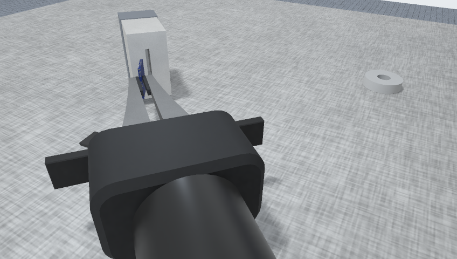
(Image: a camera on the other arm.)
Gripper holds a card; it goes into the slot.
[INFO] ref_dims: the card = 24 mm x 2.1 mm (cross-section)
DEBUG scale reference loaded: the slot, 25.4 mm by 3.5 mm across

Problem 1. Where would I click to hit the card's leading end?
x=143, y=72

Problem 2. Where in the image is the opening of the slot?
x=148, y=63

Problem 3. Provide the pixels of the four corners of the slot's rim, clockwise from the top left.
x=144, y=49, x=149, y=48, x=152, y=76, x=148, y=76

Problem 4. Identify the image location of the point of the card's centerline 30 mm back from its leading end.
x=141, y=83

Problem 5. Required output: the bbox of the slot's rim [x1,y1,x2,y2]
[144, 48, 152, 76]

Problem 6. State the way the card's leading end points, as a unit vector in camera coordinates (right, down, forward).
[-0.18, -0.42, 0.89]

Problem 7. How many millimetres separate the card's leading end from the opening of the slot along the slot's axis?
8.4 mm

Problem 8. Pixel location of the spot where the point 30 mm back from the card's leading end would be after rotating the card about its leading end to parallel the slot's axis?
x=149, y=88

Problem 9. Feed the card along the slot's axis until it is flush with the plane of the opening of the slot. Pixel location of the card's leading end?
x=141, y=69

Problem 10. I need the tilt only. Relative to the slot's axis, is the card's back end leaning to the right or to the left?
left

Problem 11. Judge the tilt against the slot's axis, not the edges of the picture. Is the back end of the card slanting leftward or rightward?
It slants leftward.

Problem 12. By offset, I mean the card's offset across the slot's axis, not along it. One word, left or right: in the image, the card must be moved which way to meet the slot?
right

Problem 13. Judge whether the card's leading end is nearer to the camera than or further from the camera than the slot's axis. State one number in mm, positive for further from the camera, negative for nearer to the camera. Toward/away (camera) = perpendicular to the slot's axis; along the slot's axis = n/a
2.9

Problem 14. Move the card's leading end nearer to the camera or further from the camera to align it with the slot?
nearer

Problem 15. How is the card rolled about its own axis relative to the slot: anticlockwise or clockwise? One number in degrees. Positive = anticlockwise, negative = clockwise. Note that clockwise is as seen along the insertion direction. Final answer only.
0

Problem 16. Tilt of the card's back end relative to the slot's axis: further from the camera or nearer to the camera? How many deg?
nearer, 11°

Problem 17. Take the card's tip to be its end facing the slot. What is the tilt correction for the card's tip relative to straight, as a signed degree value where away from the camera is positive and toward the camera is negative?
-11°
